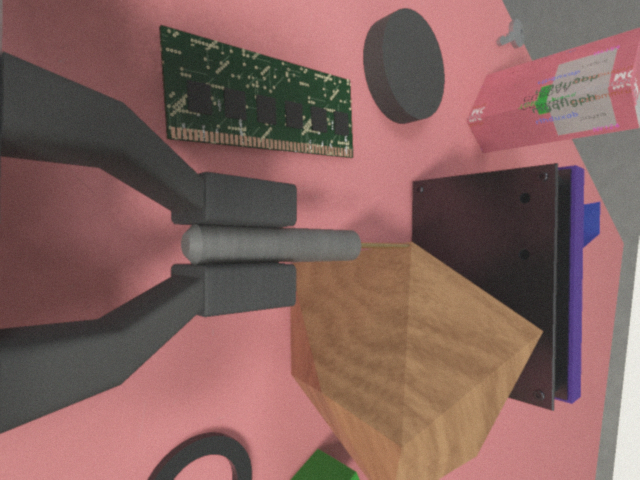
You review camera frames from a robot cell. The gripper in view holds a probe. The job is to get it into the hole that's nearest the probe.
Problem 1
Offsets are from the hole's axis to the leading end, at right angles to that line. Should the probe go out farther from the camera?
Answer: No

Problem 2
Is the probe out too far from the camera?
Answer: Yes

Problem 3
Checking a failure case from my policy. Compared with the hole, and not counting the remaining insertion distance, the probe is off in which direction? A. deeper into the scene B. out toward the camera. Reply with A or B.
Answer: A

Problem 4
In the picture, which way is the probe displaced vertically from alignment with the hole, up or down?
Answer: Up

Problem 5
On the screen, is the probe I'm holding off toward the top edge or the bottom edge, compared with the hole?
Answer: top

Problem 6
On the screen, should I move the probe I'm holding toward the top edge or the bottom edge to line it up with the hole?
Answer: bottom

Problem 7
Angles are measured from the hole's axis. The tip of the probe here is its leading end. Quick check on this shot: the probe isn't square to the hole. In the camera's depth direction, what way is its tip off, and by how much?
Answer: Toward the camera, 2°
